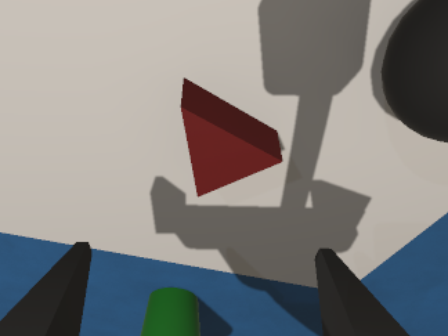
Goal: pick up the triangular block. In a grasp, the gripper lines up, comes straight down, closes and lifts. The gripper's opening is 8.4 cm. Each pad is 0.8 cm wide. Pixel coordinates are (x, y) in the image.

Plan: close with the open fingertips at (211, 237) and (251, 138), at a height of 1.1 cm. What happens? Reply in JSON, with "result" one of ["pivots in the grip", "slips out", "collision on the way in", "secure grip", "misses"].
{"result": "collision on the way in"}
